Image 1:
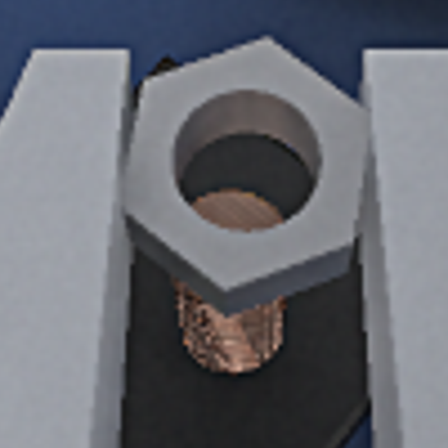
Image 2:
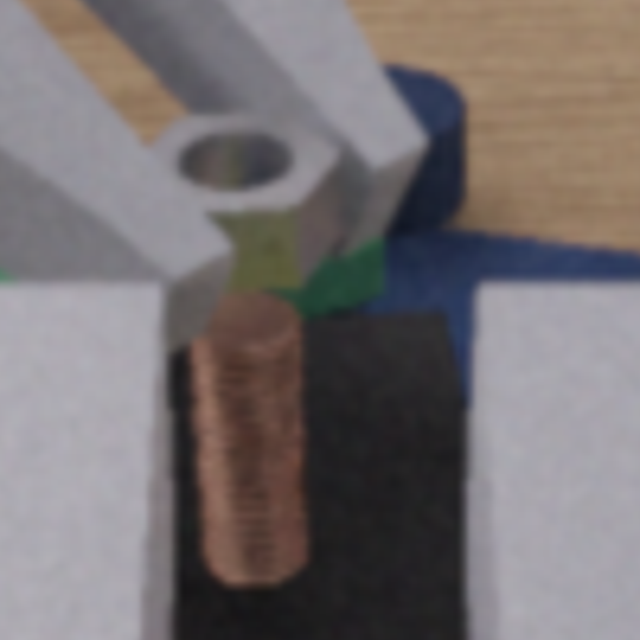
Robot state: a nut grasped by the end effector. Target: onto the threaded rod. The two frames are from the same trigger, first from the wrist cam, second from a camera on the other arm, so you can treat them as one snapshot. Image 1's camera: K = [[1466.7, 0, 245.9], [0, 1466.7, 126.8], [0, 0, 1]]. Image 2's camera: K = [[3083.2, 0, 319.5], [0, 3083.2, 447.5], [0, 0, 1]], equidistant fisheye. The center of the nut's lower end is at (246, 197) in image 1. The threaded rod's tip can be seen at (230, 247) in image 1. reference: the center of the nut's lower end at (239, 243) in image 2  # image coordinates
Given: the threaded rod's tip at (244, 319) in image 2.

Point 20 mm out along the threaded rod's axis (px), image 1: (227, 165)
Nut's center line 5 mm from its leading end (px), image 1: (246, 176)
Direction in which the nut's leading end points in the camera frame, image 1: [0.00, 0.35, 0.94]
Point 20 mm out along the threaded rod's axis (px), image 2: (236, 128)
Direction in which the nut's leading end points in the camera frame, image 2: [0.02, 0.80, 0.60]
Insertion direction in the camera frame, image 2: [0.02, 0.80, 0.60]
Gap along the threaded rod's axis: 9 mm
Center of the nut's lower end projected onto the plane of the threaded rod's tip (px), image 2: (242, 330)
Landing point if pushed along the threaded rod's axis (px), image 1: (246, 233)
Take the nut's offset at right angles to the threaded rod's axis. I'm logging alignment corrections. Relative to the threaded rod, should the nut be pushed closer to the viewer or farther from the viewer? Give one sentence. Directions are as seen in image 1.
It should be pushed closer to the viewer.
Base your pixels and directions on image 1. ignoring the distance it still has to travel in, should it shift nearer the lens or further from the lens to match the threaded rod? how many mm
nearer the lens, 1 mm
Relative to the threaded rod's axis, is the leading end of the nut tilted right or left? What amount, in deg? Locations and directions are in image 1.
0°
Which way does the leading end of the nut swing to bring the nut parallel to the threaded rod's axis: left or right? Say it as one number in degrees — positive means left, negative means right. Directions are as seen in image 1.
0
